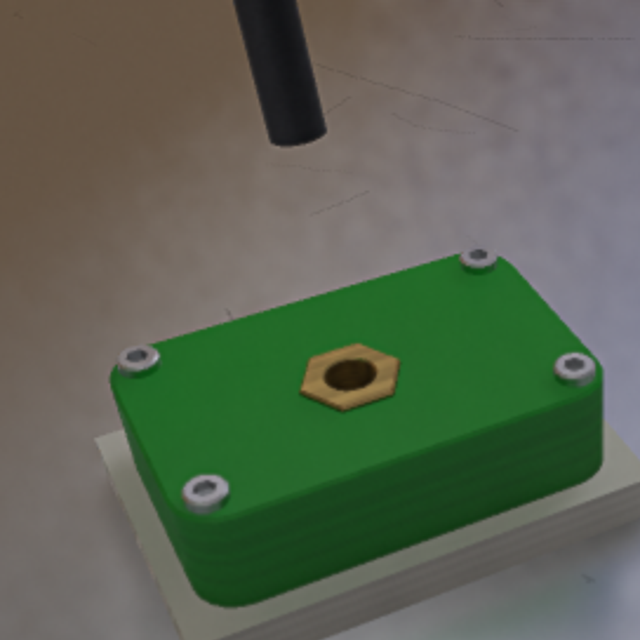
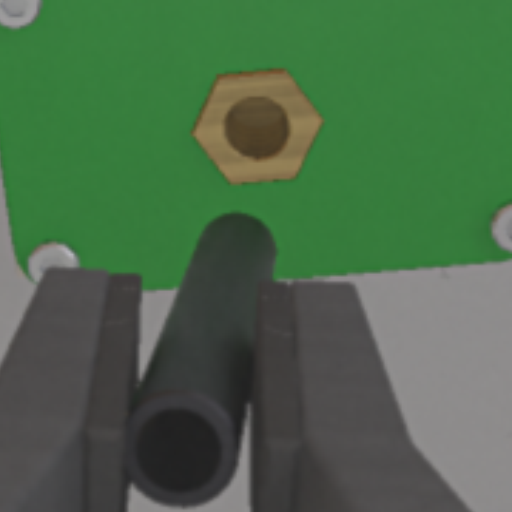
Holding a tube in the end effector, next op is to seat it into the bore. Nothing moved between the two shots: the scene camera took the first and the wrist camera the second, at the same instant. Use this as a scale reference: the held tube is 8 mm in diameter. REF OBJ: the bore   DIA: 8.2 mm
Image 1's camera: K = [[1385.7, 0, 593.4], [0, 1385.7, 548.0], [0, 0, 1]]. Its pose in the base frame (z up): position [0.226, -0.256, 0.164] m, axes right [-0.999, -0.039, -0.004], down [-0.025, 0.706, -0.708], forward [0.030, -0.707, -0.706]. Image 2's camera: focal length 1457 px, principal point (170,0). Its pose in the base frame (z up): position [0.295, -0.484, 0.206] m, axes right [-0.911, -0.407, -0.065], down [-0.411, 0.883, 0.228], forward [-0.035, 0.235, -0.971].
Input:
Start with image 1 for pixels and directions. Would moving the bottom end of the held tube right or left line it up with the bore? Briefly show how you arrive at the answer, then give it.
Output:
Leading end at (298,135), bore at (349,374)
Gap along the axis ≈ 41.4 mm
Pushed straight in, it lands at (338,373)
Its miss has a component of 11.4 px left
Scale that way ≈ 6.37 px/mm
Offset = 11.4 / 6.37 = 1.8 mm
Answer: Right

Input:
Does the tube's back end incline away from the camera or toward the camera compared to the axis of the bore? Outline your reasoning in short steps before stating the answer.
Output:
If it were straight, the tube would be seen about 62° from end-on
It's seen about 70° from end-on
Its back end leans 70 - 62 = 8° away from the camera, so its leading end points toward the camera
Answer: Away
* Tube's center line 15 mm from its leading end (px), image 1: (270,24)
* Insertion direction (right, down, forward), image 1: [0.00, 0.71, 0.71]
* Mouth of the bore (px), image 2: (256,129)
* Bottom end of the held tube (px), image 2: (236,251)
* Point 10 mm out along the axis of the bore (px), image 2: (256,154)
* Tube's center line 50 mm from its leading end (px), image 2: (180,441)
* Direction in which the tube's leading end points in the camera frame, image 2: [0.12, -0.08, 0.99]
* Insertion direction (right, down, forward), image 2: [0.07, -0.23, 0.97]
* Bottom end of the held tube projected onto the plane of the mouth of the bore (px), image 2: (243,123)

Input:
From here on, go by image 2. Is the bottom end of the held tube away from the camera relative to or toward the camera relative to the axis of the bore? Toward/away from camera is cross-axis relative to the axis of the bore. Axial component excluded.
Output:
Toward

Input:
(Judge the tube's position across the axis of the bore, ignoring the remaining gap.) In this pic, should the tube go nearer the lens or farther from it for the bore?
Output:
Farther
